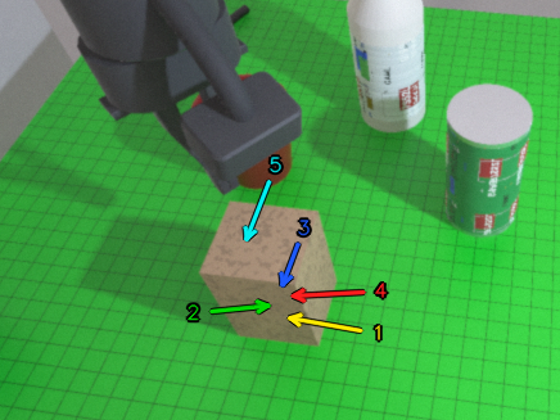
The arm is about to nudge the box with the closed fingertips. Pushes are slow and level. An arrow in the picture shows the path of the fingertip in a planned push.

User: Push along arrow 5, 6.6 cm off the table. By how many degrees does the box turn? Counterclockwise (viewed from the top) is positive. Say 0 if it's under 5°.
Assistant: 20
